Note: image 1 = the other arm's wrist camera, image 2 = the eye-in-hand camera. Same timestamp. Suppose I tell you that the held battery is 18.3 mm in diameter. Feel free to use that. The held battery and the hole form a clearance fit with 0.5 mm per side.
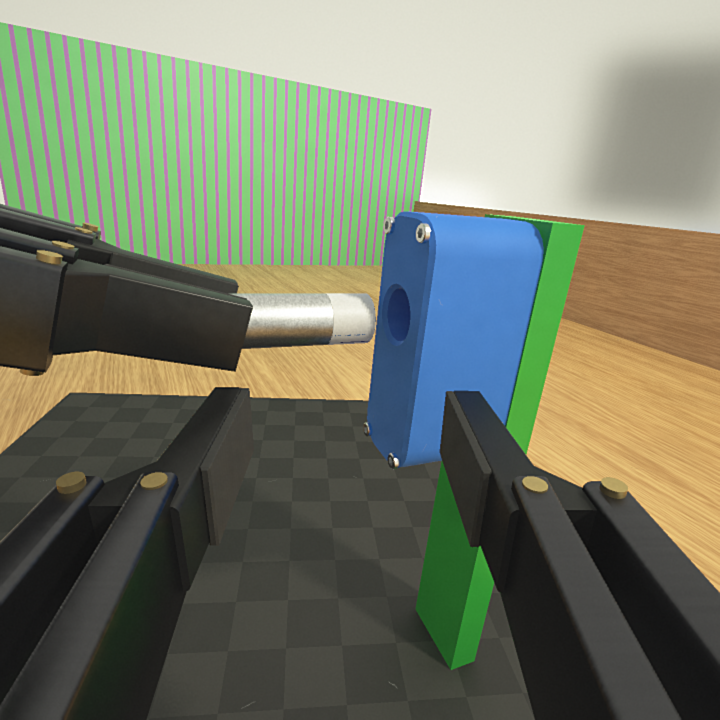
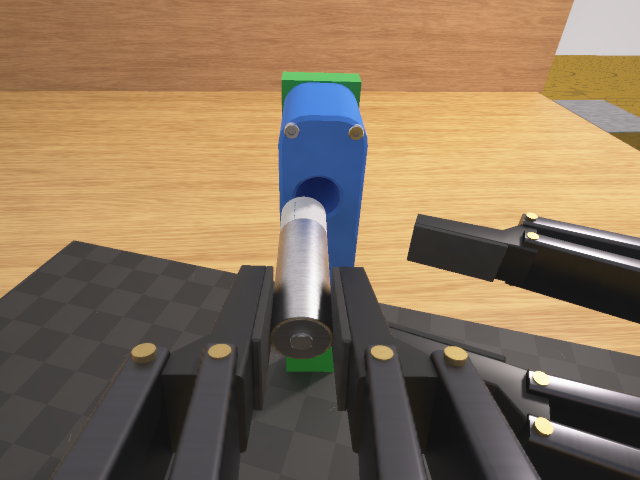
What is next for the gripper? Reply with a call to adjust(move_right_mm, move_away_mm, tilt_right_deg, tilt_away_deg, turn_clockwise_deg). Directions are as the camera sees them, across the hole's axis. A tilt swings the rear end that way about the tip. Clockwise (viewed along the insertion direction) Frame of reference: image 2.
adjust(6.1, -2.6, 0, 0, 0)
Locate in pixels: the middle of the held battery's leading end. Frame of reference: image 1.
(366, 318)
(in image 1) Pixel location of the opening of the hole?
(395, 314)
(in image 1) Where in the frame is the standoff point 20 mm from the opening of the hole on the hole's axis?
(343, 316)
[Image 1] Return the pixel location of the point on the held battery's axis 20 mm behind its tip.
(314, 319)
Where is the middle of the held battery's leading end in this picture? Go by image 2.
(303, 215)
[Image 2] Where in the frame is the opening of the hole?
(318, 199)
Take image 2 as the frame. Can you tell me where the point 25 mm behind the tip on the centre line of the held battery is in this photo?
(302, 252)
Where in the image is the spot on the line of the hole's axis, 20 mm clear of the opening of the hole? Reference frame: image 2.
(319, 225)
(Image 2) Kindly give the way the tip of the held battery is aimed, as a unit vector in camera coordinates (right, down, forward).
[-0.01, -0.59, 0.81]
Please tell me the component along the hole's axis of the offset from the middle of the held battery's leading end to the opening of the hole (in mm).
9
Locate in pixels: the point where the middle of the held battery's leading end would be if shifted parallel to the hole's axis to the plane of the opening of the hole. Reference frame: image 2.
(303, 204)
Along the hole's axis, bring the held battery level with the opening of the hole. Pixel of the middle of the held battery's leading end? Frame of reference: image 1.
(387, 317)
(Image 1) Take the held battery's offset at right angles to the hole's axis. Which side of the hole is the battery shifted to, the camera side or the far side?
The far side, 7 mm.
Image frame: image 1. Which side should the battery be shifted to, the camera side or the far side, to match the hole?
The camera side, 7 mm.
